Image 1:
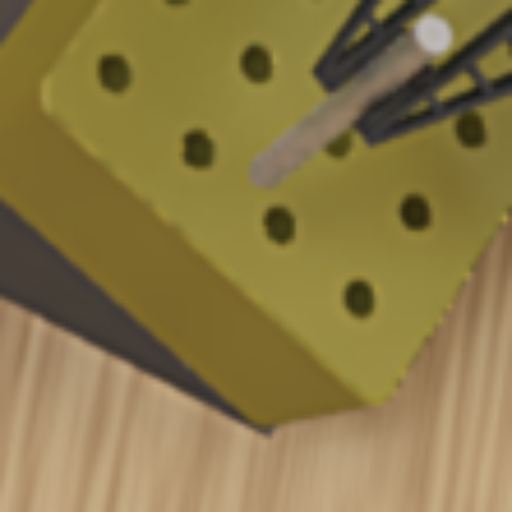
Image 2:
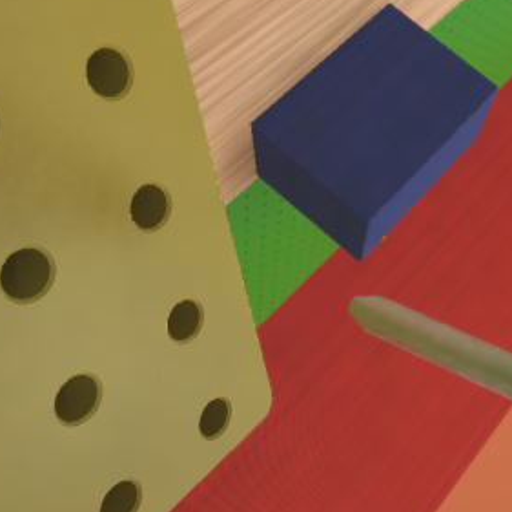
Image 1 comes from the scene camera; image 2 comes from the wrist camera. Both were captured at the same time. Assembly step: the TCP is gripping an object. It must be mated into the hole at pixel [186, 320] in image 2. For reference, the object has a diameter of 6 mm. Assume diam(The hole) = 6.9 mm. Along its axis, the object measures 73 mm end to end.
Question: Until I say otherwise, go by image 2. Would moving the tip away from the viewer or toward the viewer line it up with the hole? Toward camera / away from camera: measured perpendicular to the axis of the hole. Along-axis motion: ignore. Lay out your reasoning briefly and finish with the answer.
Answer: Image 2: tip at [354, 305], hole at [186, 320]
Image 1: tip at [257, 178], hole at [199, 149]
Let g be the gap along the axis, d the offset away from image 2's camera, and s the offset downward in image 2
s ≈ -9.3 mm
In image 2 it looks 23.6 mm out along the axis: 0.71 g + 0.7 d + 0.04 s = 23.6
In image 1 it looks 7.9 mm out along the axis: 0.52 g - 0.84 d + 0.14 s = 7.9
Solving: g = 27.7 mm, d = 6.2 mm
Final answer: Toward

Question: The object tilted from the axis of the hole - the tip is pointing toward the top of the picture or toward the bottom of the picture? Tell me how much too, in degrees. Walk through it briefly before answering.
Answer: Tip at [354, 305]
20 mm back along its center line: [464, 355]
If it were straight, that would be at [466, 331]
The difference has a component of 22.8 px toward the bottom of the picture
At about 6.91 px/mm, that's 22.8 / 6.91 = 3.3 mm
Its tail end leans asin(3.3 / 20) = 9° that way, so its tip points toward the top of the picture
Final answer: Up, 9 degrees

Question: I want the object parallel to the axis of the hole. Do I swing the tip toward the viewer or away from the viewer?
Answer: Away
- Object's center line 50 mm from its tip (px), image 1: [373, 83]
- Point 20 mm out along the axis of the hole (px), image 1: [254, 130]
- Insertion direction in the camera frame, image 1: [-0.48, 0.12, 0.87]
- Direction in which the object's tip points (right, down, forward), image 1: [-0.35, 0.27, 0.90]
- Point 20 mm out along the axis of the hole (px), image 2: [277, 347]
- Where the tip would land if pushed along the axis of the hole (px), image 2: [226, 274]
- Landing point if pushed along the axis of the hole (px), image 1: [180, 203]

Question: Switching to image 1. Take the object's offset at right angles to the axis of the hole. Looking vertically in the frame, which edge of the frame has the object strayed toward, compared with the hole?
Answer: The bottom edge
